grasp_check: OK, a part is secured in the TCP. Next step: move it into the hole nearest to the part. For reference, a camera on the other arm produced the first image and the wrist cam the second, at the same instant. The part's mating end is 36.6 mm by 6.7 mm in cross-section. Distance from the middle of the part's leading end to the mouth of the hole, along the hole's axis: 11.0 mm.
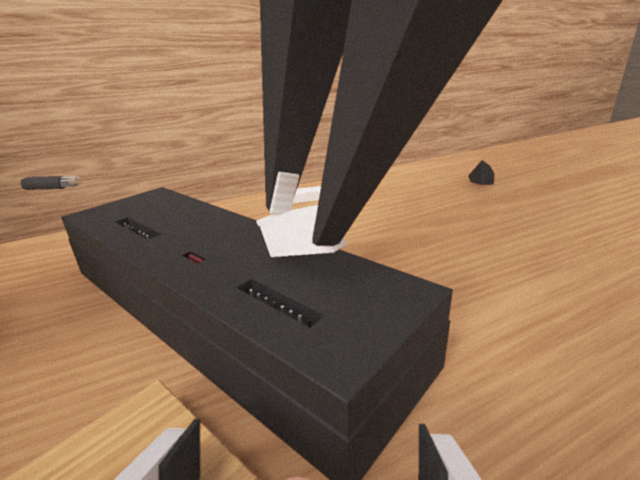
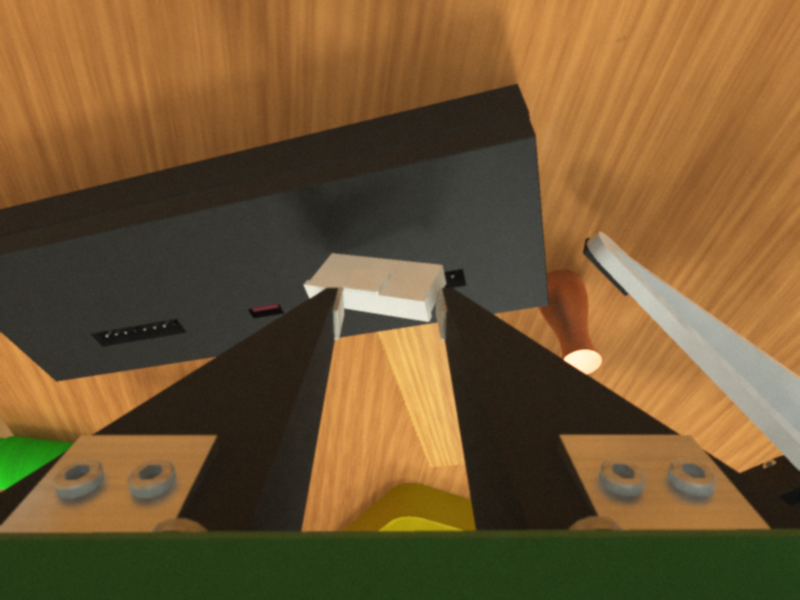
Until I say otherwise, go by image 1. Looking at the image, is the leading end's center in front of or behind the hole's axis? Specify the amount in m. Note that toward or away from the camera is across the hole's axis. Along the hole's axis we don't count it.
Behind, 0.0138 m

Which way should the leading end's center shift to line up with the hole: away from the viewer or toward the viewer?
Toward

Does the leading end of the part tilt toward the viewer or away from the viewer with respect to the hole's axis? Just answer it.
Toward

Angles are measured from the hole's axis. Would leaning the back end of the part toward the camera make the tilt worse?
No

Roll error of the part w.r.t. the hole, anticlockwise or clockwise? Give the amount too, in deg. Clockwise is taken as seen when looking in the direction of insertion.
Clockwise, 2.5°

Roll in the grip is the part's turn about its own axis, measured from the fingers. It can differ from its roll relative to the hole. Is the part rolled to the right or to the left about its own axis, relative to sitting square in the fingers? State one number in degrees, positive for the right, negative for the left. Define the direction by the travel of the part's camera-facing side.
14.1

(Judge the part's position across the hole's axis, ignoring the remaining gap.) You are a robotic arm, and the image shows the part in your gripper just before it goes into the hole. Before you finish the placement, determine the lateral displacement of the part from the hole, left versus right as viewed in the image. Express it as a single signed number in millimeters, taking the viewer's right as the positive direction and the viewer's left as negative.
+11.7 mm

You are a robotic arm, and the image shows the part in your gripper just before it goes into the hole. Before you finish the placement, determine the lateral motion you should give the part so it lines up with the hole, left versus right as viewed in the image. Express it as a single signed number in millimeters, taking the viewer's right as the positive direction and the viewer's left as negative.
-11.7 mm

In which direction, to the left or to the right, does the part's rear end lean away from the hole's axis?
Left

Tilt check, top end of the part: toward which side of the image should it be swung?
Right
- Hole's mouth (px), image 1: (277, 300)
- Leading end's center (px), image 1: (305, 251)
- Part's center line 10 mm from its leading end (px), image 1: (297, 226)
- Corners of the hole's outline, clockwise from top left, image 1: (235, 287), (251, 278), (325, 316), (310, 327)
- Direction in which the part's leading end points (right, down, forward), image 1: [0.31, 0.93, 0.18]
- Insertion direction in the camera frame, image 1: [0.04, 0.89, 0.45]
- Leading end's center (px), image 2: (387, 267)
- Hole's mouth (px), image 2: (409, 286)
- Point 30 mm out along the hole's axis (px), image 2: (407, 353)
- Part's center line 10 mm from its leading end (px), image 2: (372, 289)
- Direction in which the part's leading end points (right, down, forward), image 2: [0.40, -0.67, 0.63]
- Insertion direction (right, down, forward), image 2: [0.04, -0.67, 0.74]
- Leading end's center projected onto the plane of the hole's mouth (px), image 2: (389, 245)
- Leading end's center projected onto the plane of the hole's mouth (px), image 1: (307, 276)

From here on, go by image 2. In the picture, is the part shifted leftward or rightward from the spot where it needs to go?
It's shifted leftward.
